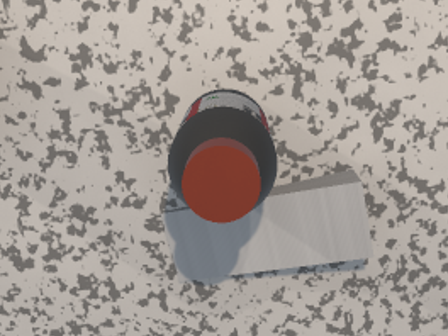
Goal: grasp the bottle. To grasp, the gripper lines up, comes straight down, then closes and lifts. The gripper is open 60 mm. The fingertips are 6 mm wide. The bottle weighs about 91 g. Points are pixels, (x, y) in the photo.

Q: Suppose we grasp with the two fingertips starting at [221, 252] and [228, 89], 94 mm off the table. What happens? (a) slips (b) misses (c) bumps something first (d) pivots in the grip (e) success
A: e
